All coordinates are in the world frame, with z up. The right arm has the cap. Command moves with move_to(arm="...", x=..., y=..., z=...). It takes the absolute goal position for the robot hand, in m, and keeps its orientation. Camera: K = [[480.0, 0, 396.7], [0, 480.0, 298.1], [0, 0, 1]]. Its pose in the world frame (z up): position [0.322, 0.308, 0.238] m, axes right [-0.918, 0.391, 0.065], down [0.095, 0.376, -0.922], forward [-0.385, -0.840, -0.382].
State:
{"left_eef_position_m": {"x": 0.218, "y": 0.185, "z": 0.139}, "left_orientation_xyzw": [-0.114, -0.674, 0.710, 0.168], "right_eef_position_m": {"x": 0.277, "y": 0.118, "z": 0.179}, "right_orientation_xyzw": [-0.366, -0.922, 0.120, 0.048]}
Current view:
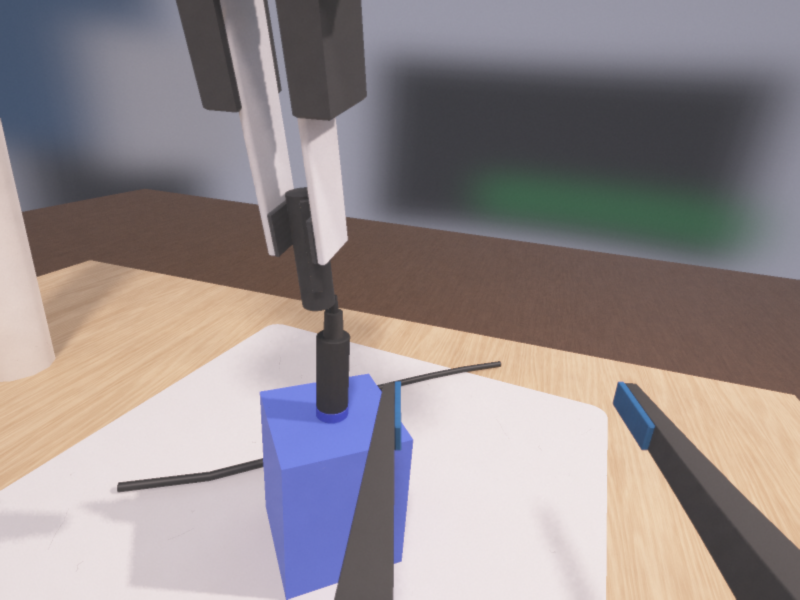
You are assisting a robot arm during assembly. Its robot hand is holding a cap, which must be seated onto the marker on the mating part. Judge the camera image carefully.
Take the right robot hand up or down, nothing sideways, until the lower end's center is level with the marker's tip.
move_to(arm="right", x=0.277, y=0.118, z=0.178)

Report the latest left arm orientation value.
[-0.114, -0.674, 0.710, 0.168]

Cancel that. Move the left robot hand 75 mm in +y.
move_to(arm="left", x=0.218, y=0.260, z=0.139)
